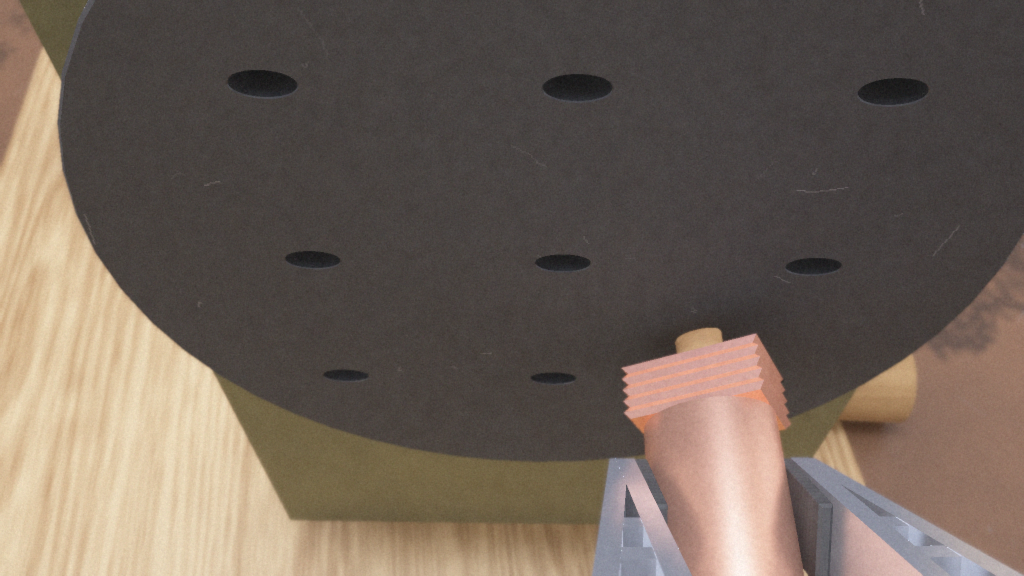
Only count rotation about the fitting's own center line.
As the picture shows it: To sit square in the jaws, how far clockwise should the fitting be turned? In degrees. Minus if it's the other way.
+29
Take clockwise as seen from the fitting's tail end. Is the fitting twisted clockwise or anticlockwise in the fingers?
anticlockwise
